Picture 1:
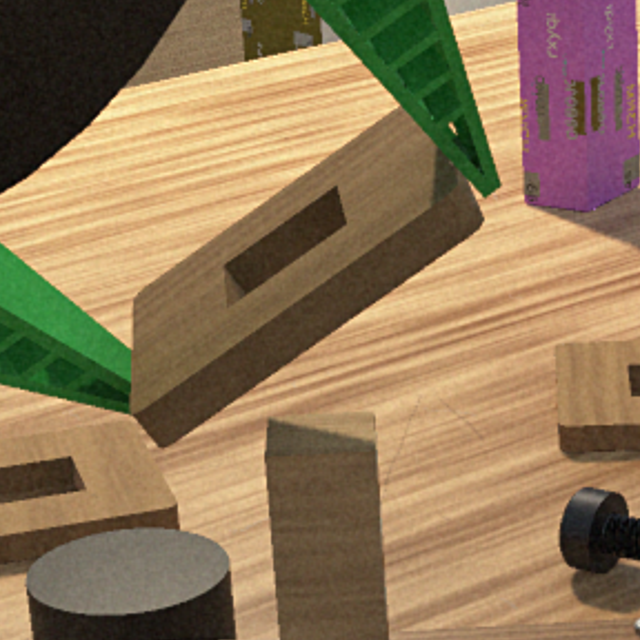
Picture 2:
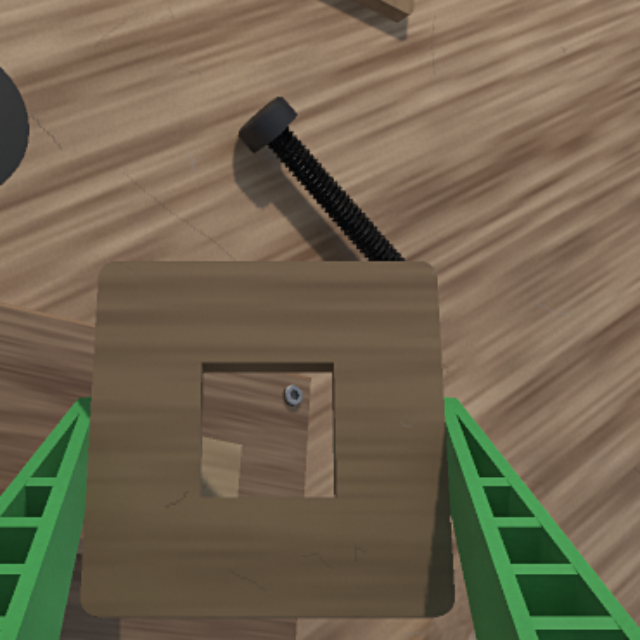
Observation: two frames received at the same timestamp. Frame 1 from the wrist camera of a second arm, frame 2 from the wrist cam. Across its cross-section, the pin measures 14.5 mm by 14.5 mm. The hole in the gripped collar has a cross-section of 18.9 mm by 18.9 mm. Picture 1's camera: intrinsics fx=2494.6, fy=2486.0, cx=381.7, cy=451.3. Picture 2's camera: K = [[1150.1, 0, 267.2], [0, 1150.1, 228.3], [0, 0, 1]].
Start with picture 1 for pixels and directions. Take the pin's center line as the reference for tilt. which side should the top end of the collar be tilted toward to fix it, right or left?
right
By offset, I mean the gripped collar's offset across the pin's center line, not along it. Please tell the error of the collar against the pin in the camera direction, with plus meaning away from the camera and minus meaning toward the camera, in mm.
+4 mm
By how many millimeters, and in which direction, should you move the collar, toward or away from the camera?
4 mm toward the camera
